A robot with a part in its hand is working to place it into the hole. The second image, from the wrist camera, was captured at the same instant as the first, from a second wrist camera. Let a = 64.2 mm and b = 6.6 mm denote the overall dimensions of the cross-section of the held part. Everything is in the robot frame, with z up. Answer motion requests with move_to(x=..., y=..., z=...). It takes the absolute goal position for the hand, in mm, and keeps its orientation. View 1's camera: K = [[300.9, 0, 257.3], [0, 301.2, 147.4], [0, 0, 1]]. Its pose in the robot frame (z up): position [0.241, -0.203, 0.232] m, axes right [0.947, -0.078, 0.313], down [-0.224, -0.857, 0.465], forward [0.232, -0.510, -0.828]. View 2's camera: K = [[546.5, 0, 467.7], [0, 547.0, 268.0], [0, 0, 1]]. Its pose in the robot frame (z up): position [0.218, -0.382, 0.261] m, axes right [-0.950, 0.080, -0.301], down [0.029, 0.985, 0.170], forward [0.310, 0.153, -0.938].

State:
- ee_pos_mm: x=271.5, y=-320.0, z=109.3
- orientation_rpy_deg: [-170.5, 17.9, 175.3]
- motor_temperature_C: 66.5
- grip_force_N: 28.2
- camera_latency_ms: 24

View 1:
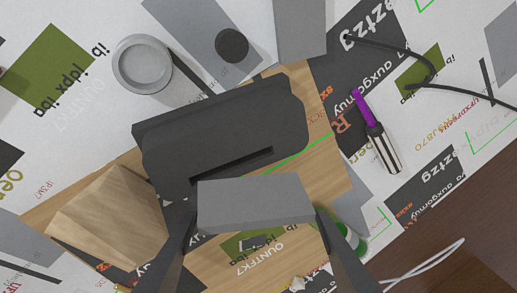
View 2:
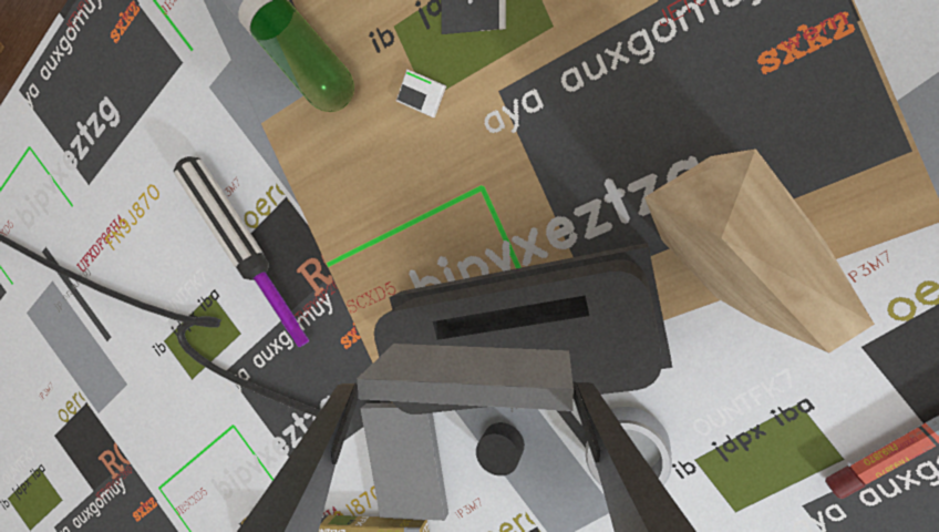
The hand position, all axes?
x=271.5, y=-320.0, z=109.3
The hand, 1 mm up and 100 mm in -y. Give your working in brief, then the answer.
Now at x=271.5, y=-320.0, z=109.3
Move by x=0.0, y=-100.0, z=1.0
x: 271.5 + 0.0 = 271.5
y: -320.0 - 100.0 = -420.0
z: 109.3 + 1.0 = 110.3
So: move_to(x=271.5, y=-420.0, z=110.3)
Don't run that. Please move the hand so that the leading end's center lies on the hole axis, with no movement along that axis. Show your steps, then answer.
Now at x=271.5, y=-320.0, z=109.3
Move by x=-3.9, y=-6.0, z=0.0
x: 271.5 - 3.9 = 267.6
y: -320.0 - 6.0 = -326.0
z: 109.3 + 0.0 = 109.3
So: move_to(x=267.6, y=-326.0, z=109.3)
